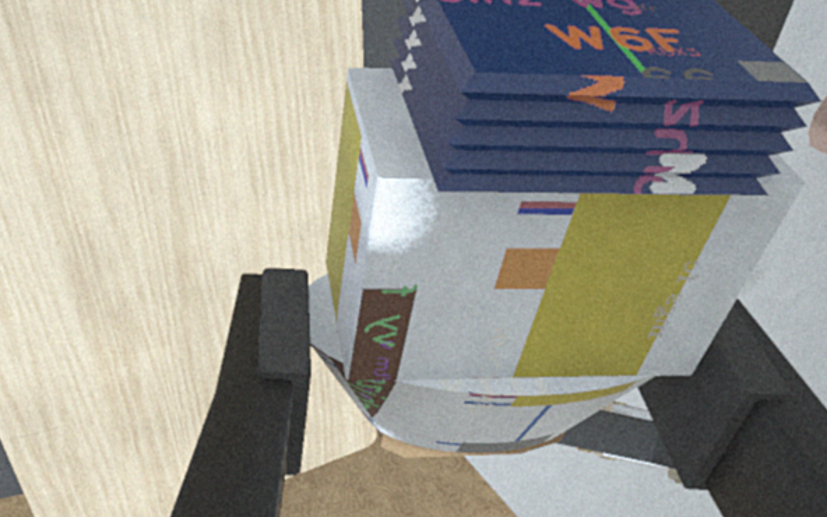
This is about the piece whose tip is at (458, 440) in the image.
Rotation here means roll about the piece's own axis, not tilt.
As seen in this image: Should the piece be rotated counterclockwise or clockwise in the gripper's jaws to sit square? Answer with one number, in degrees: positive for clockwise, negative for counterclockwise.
5
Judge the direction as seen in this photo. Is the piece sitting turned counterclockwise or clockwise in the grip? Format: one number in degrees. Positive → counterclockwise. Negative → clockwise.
5
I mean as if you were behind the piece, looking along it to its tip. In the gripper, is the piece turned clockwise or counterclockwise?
Counterclockwise
